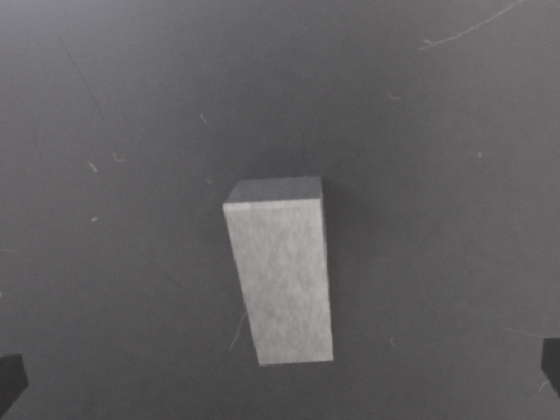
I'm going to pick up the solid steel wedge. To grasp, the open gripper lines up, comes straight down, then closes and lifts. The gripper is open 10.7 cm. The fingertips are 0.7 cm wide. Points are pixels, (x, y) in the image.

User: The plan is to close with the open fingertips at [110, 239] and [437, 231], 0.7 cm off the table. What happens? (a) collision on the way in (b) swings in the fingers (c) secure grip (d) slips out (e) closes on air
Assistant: c
